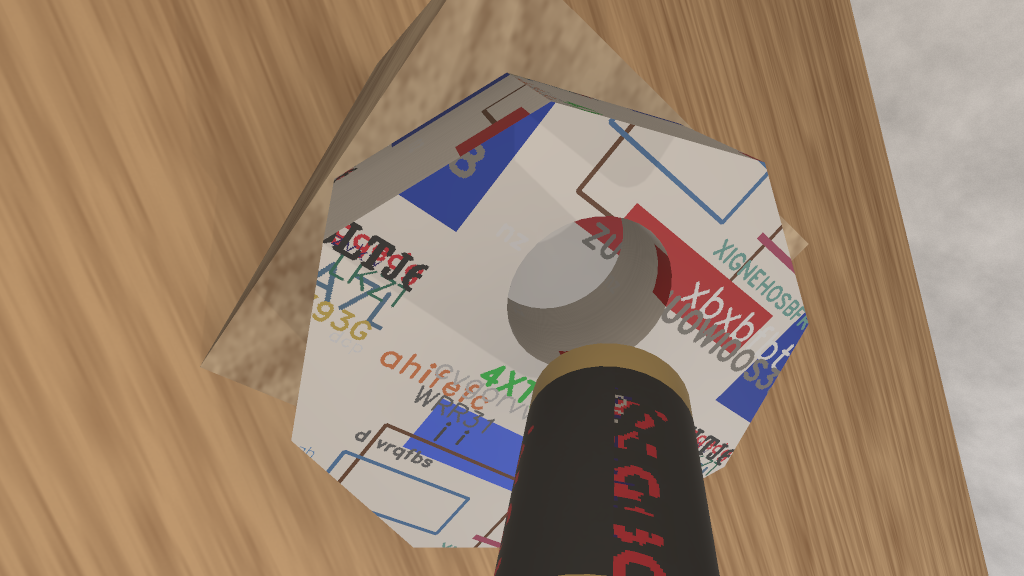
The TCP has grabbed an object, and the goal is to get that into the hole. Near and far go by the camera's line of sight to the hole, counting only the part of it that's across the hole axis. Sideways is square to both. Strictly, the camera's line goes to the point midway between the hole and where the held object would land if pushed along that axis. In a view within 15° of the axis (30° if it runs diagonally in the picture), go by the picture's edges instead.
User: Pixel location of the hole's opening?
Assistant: (591, 297)
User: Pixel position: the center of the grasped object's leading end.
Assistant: (609, 401)
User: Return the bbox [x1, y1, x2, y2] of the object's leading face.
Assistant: [542, 346, 679, 451]
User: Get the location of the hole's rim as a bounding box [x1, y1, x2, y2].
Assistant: [507, 216, 671, 367]
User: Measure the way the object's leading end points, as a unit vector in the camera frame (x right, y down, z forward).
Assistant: [0.17, -0.48, 0.86]
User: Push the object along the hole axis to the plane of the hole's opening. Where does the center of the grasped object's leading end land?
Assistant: (584, 357)
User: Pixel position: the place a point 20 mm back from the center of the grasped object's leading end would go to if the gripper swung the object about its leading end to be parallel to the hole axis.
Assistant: (650, 473)
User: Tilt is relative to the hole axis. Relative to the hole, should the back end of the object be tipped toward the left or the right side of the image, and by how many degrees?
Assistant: Toward the right side, 19 degrees
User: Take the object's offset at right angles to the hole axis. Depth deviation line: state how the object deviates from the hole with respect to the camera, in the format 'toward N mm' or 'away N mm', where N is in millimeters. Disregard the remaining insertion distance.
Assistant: away 14 mm
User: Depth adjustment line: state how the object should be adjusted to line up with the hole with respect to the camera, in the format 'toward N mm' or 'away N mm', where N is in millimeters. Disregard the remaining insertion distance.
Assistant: toward 14 mm
